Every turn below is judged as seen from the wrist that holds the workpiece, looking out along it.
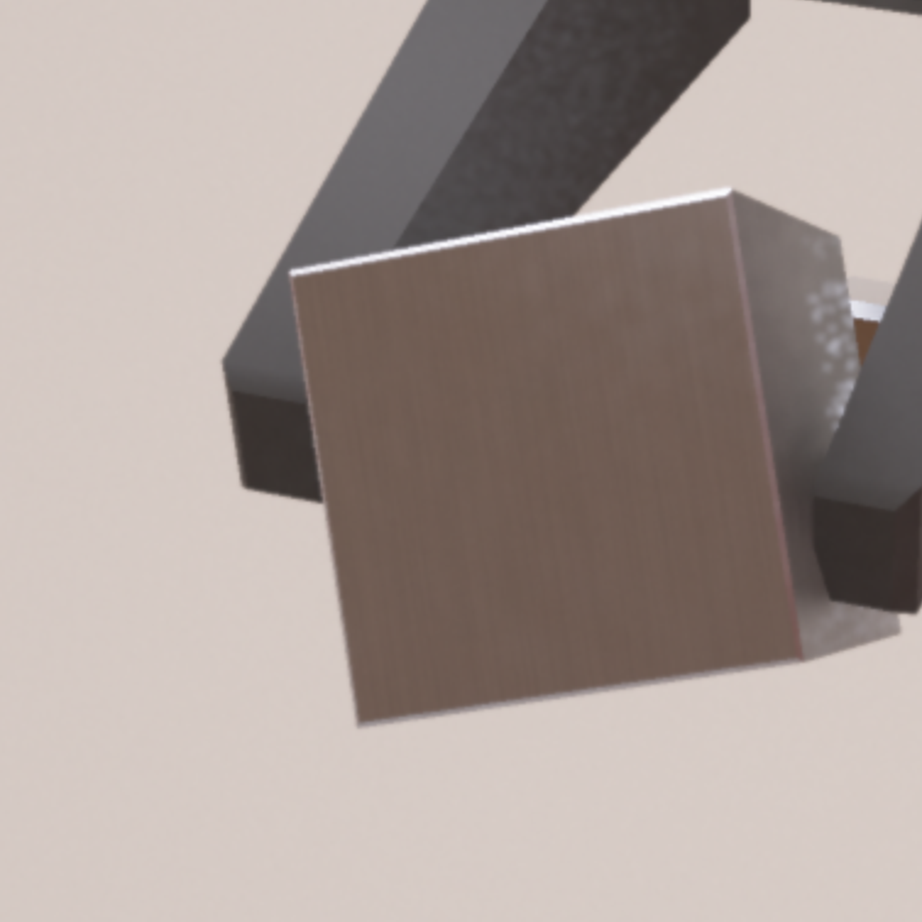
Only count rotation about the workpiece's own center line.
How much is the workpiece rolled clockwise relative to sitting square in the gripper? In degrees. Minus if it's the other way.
19.0
